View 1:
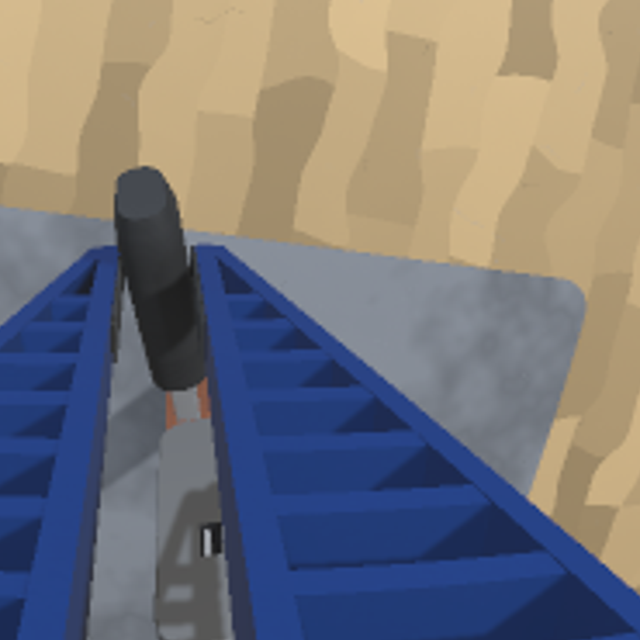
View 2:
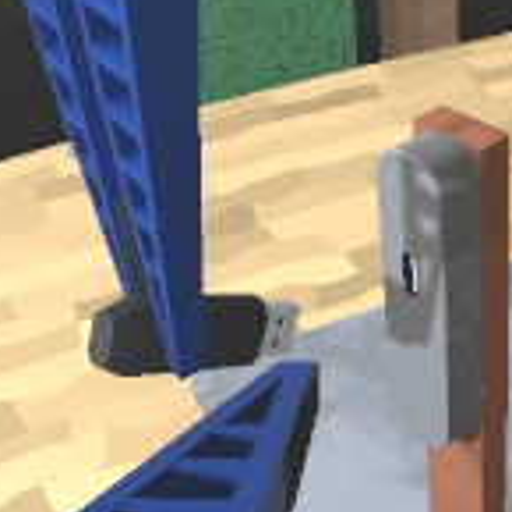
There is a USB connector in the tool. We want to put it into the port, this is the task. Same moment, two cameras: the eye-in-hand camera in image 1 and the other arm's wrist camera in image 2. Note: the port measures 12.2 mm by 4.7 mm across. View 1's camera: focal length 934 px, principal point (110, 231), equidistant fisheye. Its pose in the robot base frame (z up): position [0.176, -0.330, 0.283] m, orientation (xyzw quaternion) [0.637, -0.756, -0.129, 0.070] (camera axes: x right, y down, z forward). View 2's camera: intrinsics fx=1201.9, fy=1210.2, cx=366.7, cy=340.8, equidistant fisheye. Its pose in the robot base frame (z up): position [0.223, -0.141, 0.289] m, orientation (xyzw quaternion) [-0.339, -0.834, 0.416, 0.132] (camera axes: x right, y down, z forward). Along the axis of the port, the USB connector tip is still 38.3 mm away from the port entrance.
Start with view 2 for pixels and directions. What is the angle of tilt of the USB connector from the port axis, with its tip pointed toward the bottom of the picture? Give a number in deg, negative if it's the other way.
19

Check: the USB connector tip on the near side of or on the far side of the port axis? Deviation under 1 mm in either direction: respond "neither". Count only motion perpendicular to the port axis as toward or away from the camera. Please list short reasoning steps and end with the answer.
View 2: tip at (289, 326), port at (409, 275)
View 1: tip at (186, 395), port at (211, 538)
Let g be the gap along the axis, d the offset away from view 2's camera, and s the offset downward in view 2
s ≈ -4.1 mm
In view 2 it looks 29.8 mm out along the axis: 0.83 g + 0.55 d = 29.8
In view 1 it looks -0.3 mm across the axis (right is positive): 0.76 d - 0.65 s = -0.3
Solving: g = 38.5 mm, d = -3.9 mm
Final answer: near side

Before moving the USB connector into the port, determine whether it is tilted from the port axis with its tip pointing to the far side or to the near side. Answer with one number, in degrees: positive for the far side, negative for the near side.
19
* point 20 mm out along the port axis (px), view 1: (198, 461)
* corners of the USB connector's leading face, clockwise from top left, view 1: (171, 372), (194, 369), (200, 418), (177, 422)
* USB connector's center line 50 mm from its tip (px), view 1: (143, 204)
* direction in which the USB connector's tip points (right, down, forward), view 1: [0.19, 0.71, 0.67]
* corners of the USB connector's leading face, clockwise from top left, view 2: (289, 298), (302, 306), (289, 354), (276, 346)
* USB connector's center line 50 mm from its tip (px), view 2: (110, 338)
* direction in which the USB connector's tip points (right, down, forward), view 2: [0.68, -0.05, 0.73]
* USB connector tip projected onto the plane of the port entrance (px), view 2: (408, 256)
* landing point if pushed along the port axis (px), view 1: (211, 553)

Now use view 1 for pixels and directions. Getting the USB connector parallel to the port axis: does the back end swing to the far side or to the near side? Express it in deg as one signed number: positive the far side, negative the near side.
27

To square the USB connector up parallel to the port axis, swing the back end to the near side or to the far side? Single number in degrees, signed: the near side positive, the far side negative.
-27
